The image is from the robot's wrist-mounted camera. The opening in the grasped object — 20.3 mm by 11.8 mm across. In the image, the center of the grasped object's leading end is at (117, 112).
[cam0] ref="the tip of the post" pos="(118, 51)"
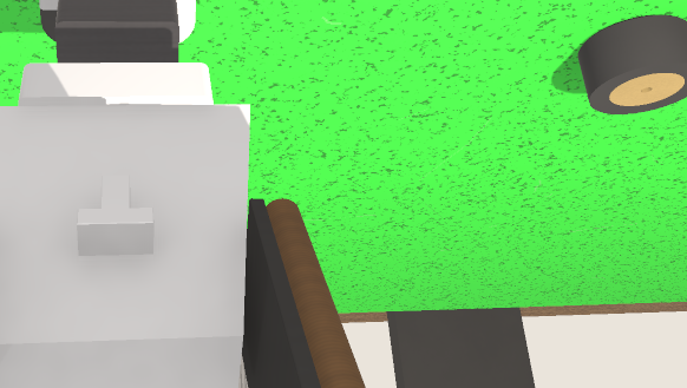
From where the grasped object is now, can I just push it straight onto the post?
Yes. It's lined up and straight, so guide it straight on.
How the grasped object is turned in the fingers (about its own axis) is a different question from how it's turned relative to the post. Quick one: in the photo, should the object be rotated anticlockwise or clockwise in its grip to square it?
It should be rotated clockwise in its grip.
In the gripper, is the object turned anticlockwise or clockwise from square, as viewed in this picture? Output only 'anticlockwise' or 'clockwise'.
anticlockwise
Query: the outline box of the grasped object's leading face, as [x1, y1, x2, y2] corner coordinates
[22, 61, 208, 159]
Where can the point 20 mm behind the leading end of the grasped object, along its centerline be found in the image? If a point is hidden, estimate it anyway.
(117, 202)
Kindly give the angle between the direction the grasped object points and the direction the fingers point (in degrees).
13
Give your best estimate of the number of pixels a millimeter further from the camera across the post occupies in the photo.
5.3
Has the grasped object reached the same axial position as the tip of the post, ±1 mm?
No
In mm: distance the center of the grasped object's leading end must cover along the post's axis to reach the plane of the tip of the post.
17 mm
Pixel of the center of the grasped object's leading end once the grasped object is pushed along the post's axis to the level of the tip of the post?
(118, 51)
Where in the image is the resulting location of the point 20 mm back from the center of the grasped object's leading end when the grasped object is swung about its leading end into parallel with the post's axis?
(117, 202)
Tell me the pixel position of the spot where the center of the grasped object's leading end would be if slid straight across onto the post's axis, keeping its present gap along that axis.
(117, 112)
